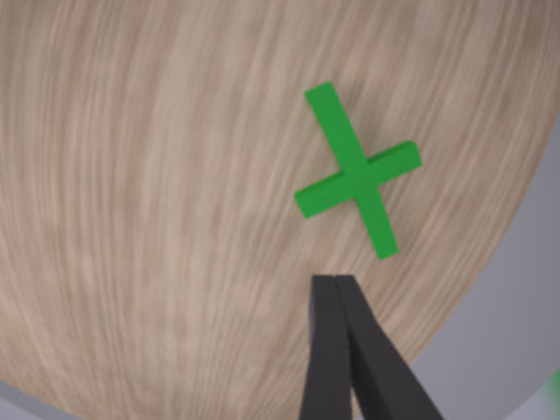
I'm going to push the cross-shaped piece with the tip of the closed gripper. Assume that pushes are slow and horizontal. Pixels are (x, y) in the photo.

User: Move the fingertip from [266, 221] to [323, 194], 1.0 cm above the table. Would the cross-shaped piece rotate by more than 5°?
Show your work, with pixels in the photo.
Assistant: In the photo, it goes mostly right.
The center of mass is at [359, 178].
The push's line passes through the center of mass.
Pushing right, through the center of mass, slides it with almost no turn.
Answer: No
